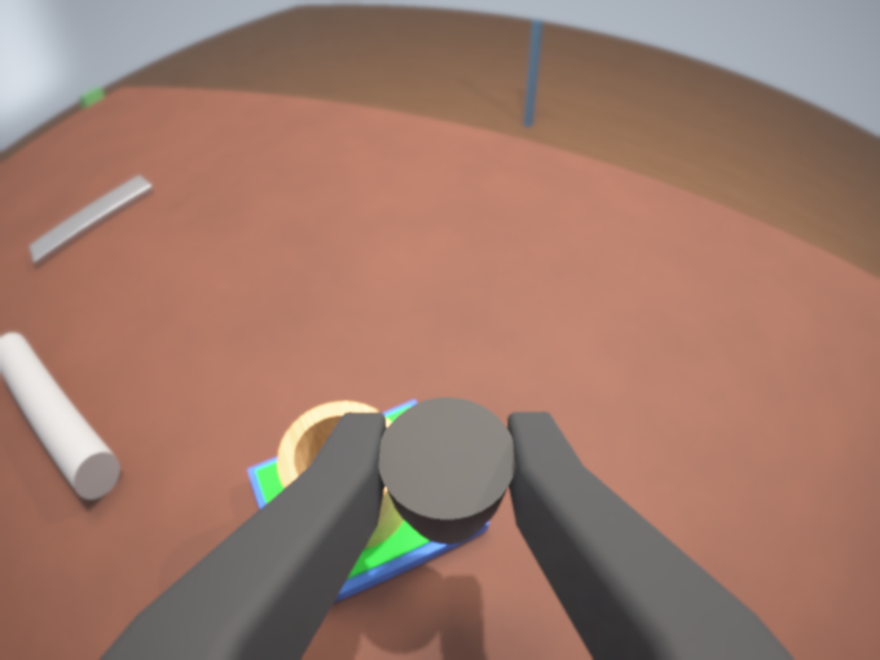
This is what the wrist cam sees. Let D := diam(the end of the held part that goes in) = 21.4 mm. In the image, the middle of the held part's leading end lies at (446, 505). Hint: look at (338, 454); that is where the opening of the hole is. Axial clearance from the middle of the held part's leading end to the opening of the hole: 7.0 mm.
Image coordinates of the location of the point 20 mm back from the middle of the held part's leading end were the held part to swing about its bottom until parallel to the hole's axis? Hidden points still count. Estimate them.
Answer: (446, 463)

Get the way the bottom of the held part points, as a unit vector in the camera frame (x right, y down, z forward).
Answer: [0.00, 0.64, 0.76]

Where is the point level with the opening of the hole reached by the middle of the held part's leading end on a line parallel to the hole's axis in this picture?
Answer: (446, 517)

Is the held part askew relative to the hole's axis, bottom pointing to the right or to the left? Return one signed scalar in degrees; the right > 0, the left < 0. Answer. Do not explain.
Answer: 0.0

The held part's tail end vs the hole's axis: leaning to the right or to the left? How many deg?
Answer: 0.0°

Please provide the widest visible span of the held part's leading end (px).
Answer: 83 px

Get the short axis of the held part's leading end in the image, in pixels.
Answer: 75 px

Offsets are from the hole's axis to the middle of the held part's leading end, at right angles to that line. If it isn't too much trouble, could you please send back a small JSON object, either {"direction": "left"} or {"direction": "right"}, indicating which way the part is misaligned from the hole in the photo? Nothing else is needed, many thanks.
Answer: {"direction": "right"}

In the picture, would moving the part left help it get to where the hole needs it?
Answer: Yes

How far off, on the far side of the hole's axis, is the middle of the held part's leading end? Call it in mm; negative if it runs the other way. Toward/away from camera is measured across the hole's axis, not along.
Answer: -21.9
